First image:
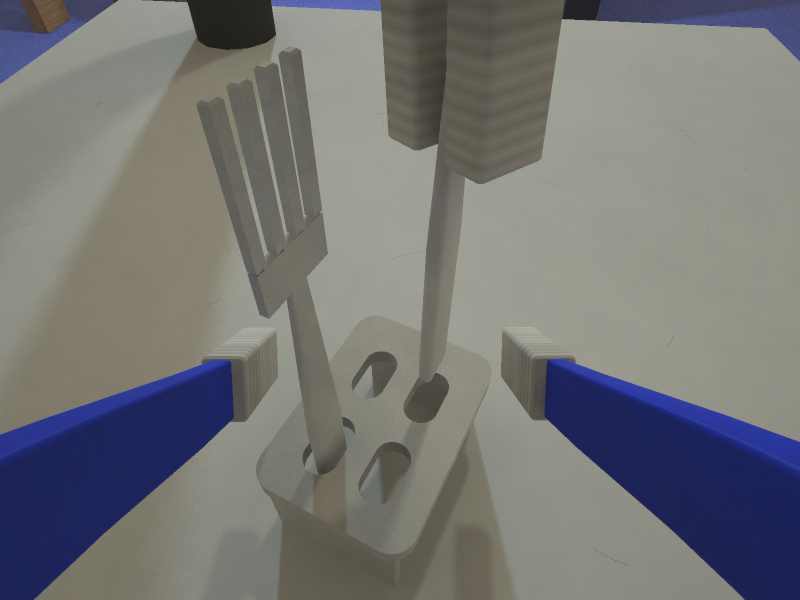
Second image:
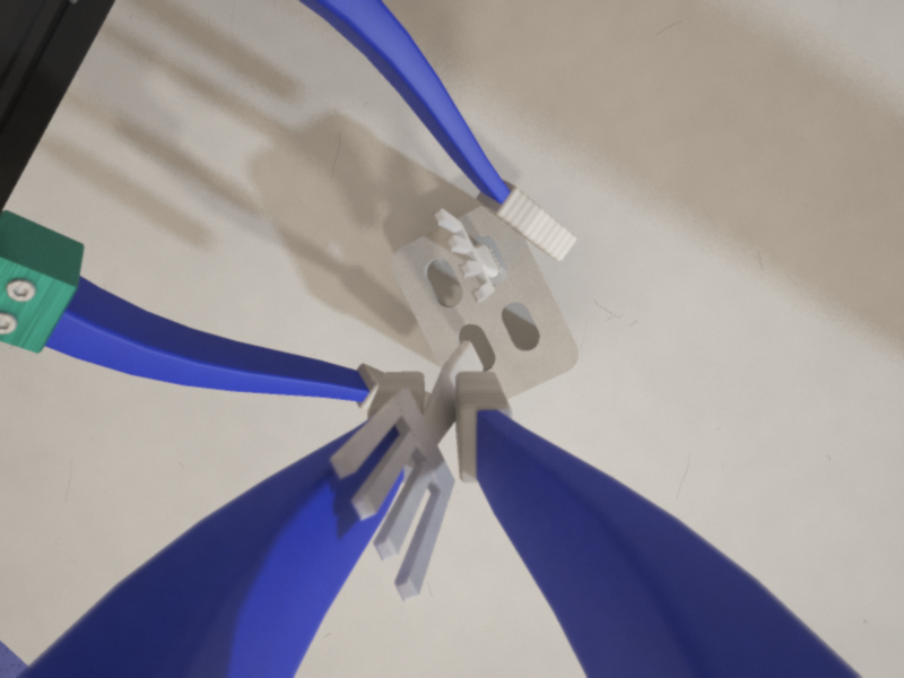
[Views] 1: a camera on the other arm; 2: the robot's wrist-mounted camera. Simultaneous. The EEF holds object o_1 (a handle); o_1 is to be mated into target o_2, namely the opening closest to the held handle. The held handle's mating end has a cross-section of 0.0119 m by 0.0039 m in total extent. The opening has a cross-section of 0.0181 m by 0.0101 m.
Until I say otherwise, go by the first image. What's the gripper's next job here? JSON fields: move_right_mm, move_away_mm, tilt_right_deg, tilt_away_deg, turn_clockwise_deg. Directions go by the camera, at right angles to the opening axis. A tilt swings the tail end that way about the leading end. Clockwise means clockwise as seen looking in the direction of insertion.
{"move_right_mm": -0.7, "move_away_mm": -0.3, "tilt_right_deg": 0, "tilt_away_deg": 0, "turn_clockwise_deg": 0}
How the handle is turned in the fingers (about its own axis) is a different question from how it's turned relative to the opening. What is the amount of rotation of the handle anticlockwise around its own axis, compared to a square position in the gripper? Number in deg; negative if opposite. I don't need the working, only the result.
27
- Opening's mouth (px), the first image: (426, 396)
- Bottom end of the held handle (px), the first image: (431, 371)
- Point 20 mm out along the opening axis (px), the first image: (430, 356)
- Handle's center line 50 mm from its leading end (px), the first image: (444, 232)
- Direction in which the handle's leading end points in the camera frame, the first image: [-0.01, 0.67, 0.74]
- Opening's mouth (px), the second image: (476, 348)
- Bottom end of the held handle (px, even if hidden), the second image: (472, 355)
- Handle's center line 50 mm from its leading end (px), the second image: (456, 383)
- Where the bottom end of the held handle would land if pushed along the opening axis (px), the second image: (475, 350)
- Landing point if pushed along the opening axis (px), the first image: (428, 396)
